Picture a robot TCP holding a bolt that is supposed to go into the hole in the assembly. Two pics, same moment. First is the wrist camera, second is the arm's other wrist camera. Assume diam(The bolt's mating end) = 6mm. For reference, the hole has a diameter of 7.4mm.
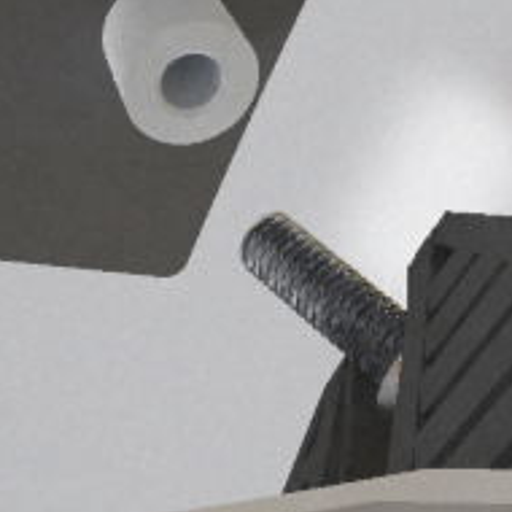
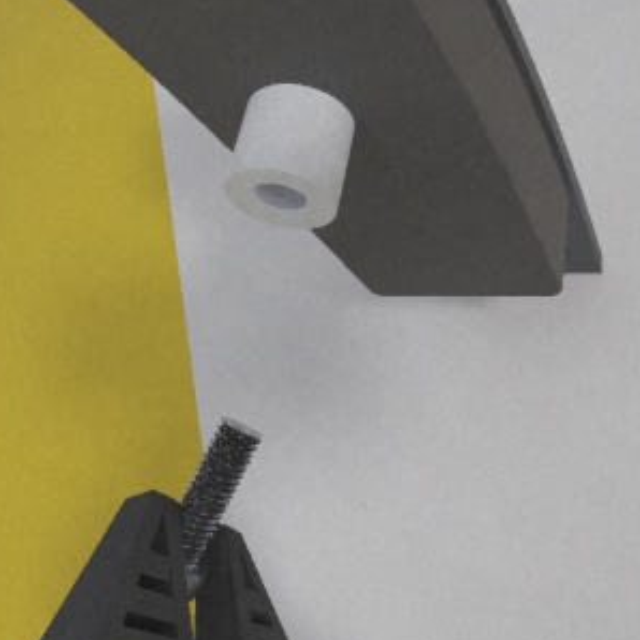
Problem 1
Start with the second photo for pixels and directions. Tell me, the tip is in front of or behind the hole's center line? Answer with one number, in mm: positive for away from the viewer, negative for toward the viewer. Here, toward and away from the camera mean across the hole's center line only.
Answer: -0.5
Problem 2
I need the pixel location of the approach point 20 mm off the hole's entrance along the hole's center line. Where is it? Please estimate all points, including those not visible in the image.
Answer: [244, 334]
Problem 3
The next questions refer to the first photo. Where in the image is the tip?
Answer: [264, 239]
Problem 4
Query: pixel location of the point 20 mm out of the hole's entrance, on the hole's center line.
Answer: [243, 181]
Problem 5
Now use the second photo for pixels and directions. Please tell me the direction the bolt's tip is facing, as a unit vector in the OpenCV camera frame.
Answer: [0.44, -0.90, -0.03]
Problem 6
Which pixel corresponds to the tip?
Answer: [243, 426]
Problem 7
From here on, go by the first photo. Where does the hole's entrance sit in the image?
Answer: [192, 84]
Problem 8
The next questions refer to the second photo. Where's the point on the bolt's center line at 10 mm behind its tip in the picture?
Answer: [207, 496]
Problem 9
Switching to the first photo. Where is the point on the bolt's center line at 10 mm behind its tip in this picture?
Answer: [341, 304]
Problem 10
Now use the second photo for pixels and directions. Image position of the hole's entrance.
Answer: [279, 200]
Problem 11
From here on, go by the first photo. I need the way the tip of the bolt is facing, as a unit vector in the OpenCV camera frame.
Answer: [-0.70, -0.56, 0.44]
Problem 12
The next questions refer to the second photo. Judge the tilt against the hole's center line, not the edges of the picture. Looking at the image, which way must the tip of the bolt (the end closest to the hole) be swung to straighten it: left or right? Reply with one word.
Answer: left
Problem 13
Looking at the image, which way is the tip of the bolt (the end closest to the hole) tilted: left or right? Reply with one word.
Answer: right
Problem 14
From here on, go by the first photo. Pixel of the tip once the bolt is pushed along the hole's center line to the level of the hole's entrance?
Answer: [176, 69]
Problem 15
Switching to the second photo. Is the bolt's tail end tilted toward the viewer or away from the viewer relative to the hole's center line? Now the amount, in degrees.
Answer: 17° away
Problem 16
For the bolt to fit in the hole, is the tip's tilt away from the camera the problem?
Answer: No
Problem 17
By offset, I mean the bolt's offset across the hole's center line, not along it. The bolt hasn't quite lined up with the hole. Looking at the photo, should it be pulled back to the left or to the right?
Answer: It should be pulled back to the left.
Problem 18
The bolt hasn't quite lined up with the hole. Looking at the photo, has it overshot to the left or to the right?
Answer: It has overshot to the right.
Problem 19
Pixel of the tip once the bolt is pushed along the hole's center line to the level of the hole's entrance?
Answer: [300, 204]
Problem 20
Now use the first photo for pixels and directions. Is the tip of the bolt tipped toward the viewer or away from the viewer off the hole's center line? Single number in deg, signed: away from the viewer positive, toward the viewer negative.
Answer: -10
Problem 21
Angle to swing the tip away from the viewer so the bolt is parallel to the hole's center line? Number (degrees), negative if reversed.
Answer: 10
